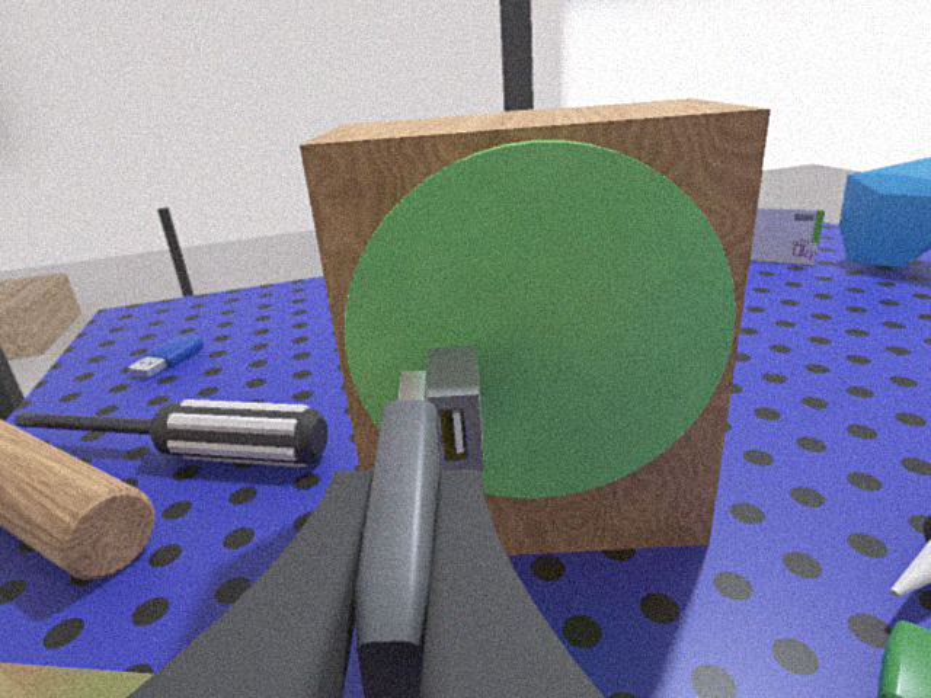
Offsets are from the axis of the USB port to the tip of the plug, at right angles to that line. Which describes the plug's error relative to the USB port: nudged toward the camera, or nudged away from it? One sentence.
It's nudged toward the camera.
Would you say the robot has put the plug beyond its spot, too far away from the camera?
No
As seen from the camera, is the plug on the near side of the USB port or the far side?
near
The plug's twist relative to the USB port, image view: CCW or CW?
CW
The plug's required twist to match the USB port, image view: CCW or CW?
CCW
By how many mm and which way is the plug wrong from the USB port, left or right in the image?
8 mm left
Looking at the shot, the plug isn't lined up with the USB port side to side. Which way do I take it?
Right
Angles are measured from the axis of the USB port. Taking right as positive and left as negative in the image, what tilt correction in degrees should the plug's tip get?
2°
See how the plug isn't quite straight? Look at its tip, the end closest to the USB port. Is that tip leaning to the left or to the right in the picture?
Left
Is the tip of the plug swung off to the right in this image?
No.
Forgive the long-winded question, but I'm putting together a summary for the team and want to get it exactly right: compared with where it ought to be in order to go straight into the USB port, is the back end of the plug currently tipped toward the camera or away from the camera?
Away
